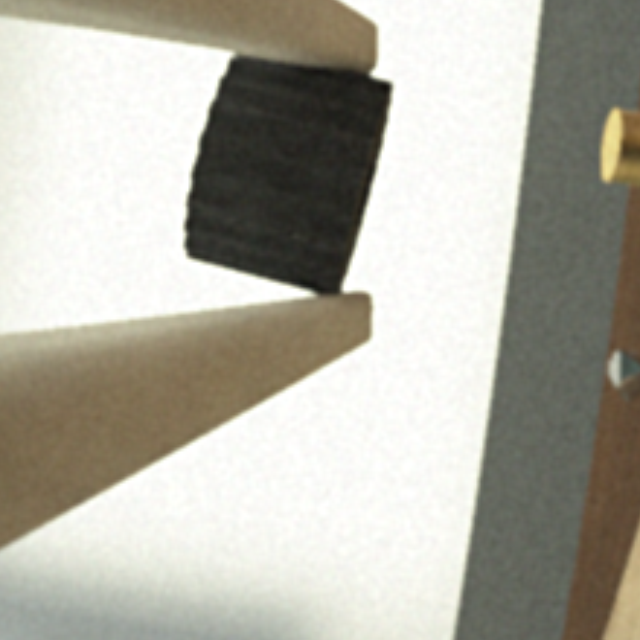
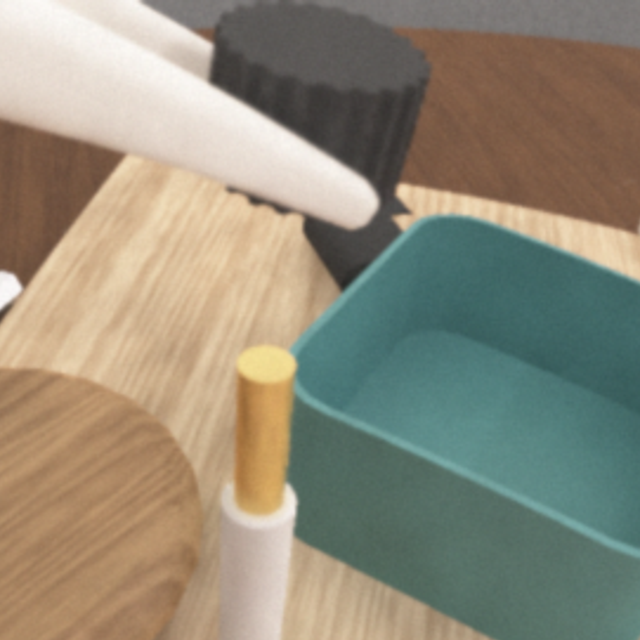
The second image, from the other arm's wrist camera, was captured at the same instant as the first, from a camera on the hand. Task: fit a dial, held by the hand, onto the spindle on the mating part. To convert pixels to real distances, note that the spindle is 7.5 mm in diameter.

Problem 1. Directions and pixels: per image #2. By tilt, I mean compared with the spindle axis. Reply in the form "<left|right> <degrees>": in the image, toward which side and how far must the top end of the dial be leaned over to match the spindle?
left 8

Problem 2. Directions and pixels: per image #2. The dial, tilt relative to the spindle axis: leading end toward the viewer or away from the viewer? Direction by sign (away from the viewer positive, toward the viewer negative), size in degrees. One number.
6

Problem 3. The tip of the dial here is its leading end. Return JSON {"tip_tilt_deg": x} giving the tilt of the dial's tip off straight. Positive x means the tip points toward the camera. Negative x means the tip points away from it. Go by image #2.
{"tip_tilt_deg": -6}

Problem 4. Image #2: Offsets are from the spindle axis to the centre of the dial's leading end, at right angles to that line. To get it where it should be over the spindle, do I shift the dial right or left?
left

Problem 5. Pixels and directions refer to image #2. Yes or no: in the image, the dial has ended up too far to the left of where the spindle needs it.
No

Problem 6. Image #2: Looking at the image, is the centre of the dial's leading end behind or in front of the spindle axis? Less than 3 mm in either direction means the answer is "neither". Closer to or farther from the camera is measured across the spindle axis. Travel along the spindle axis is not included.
Behind

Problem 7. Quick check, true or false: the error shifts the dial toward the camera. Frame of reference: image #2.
False
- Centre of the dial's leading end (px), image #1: (366, 190)
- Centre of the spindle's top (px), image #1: (611, 145)
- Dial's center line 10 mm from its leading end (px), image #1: (275, 167)
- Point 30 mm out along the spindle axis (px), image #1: (324, 104)
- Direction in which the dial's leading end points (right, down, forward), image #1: [0.96, 0.25, -0.09]
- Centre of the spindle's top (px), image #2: (266, 363)
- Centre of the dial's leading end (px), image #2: (299, 163)
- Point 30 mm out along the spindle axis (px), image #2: (275, 150)
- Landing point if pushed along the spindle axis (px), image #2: (290, 325)
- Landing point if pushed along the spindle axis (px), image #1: (591, 221)

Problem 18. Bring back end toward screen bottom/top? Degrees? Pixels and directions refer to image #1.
Toward screen bottom, 7°
